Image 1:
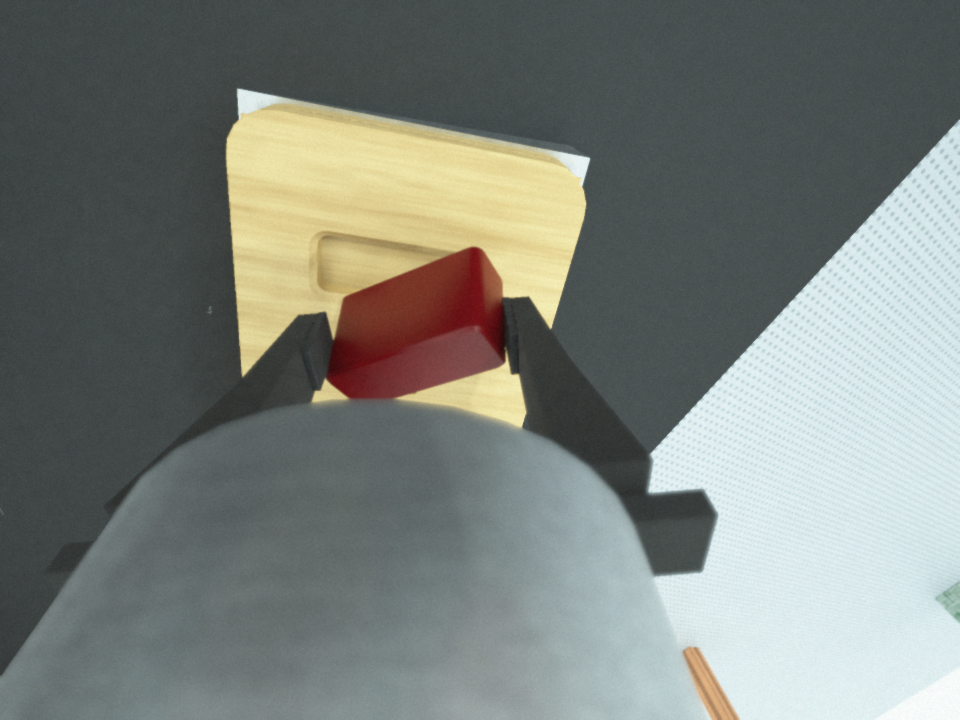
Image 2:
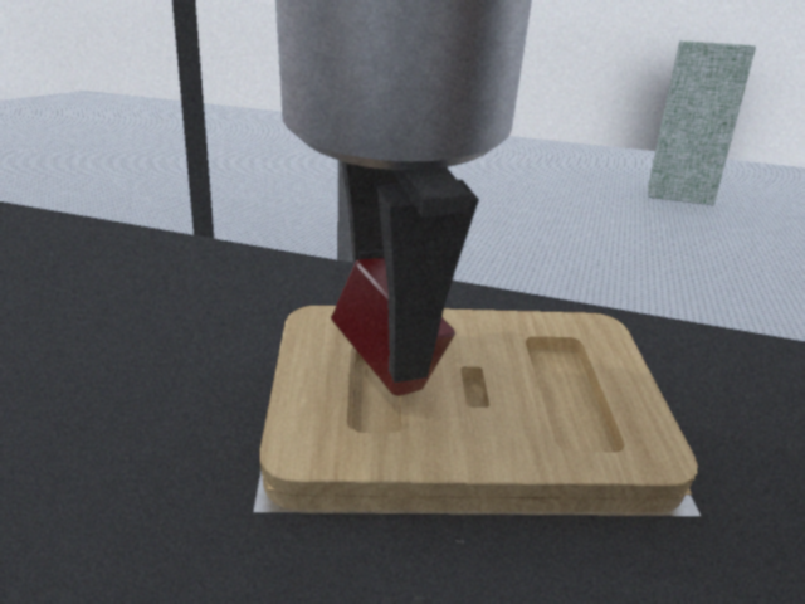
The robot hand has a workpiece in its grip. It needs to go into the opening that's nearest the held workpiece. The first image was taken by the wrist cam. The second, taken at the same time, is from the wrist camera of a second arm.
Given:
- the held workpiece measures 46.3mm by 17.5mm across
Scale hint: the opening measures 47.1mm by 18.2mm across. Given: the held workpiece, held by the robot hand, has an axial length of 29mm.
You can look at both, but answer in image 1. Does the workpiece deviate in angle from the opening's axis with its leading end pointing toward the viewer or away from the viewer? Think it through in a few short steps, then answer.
Leading end at (421,290)
20 mm back along its center line: (416,344)
If it were straight, that would be at (417,323)
The difference has a component of 22.8 px away from the viewer
At about 3.32 px/mm, that's 22.8 / 3.32 = 6.9 mm
Its back end leans asin(6.9 / 20) = 20° that way, so its leading end points toward the viewer
So: Toward

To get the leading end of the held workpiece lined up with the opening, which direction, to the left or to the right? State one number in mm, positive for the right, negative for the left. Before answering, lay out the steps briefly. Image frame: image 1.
Leading end at (421,290), opening at (395,277)
Gap along the axis ≈ 9.1 mm
Pushed straight in, it lands at (422,278)
Its miss has a component of 26.9 px to the right
Scale that way ≈ 3.32 px/mm
Offset = 26.9 / 3.32 = 8.1 mm
So: -8.1

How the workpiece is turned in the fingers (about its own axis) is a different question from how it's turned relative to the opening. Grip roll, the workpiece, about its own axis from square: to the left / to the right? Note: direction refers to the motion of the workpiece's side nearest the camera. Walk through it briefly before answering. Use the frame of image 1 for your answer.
Across its leading end, its midline runs from (358,314) to (490,264)
Square in the fingers, that would run from (344,293) to (497,288)
So it's rolled about 24° to the left
So: Left

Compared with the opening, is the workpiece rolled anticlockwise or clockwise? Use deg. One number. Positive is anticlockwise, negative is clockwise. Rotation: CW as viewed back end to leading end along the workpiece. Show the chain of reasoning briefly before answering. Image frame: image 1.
Across its leading end, its midline runs from (358,314) to (490,264)
Matched to the opening, that would run from (342,280) to (496,301)
So it's rolled about 38° anticlockwise
So: 38
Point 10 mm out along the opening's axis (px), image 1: (392,291)
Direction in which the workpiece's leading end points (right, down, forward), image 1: [-0.01, -0.80, 0.60]
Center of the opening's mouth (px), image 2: (377,384)
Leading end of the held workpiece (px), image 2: (375,352)
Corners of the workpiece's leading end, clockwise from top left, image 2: (329,318), (359,314), (423,388), (394,397)
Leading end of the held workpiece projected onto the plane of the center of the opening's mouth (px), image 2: (374,370)
